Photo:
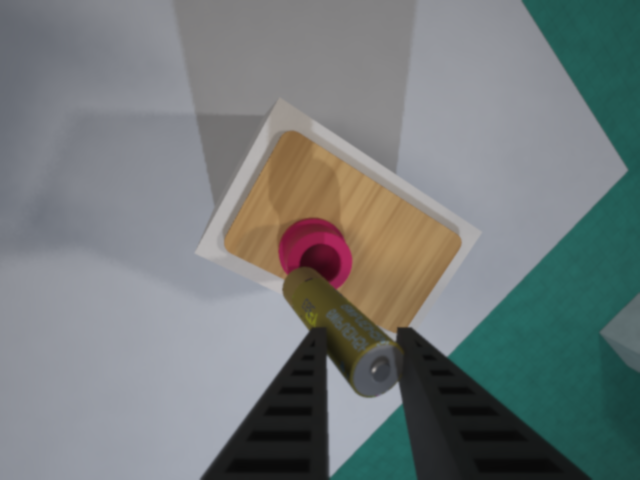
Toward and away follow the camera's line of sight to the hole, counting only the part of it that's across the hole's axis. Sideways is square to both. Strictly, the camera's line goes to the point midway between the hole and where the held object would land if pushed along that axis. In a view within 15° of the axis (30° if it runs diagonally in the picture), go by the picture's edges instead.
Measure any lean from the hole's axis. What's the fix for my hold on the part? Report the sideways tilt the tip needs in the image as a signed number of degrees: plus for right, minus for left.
10°
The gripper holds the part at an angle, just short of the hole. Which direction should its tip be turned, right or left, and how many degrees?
Right, 10 degrees
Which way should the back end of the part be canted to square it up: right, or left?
It should be canted left.
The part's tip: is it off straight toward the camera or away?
Toward, by 5°.
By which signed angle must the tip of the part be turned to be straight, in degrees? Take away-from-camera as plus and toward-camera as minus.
+5°
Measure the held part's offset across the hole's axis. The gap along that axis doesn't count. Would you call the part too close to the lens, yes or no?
No
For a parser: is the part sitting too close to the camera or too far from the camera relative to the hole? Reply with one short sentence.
It is too far from the camera.
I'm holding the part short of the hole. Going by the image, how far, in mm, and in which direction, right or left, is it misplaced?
11.7 mm, left
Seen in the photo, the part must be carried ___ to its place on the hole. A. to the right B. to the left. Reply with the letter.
A
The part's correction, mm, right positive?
11.7 mm
